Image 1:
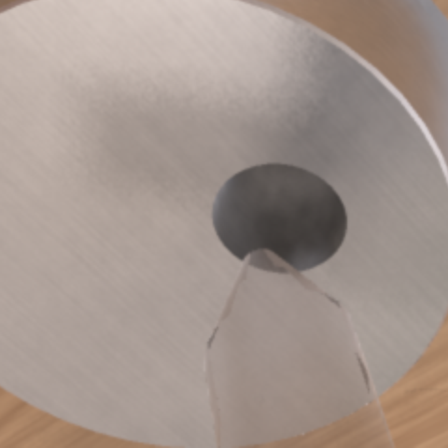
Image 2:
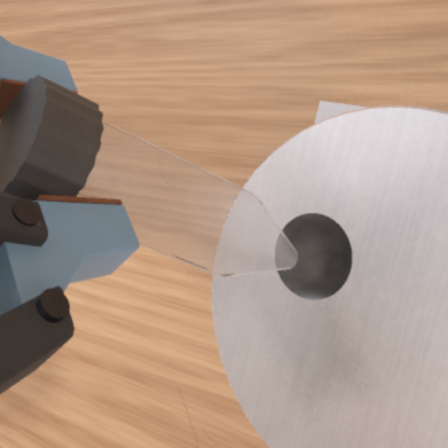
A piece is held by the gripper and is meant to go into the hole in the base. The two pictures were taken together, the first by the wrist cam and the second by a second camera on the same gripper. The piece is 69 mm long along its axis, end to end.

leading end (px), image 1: (259, 262)
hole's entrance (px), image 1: (279, 219)
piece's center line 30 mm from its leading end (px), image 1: (300, 428)
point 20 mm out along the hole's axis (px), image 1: (253, 314)
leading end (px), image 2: (289, 258)
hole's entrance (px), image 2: (311, 256)
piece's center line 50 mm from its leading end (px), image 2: (101, 175)
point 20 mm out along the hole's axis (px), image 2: (258, 252)
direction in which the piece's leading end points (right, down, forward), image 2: [0.84, 0.37, 0.40]
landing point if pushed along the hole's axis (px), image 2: (314, 260)
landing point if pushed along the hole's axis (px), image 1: (272, 219)
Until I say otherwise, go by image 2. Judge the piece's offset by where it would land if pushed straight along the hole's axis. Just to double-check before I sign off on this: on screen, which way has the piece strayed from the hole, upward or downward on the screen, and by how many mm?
Downward, 0.9 mm
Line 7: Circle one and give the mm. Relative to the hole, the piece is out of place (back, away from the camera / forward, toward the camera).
Forward, toward the camera, 0.7 mm
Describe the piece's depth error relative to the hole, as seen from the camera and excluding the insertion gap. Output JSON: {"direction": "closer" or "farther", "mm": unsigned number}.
{"direction": "closer", "mm": 0.7}
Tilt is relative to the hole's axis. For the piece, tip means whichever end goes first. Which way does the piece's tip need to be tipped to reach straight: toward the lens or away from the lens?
Away from the lens, by 12°.
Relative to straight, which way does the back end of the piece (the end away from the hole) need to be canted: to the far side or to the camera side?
Camera side
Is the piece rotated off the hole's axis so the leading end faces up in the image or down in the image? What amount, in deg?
down, 16°
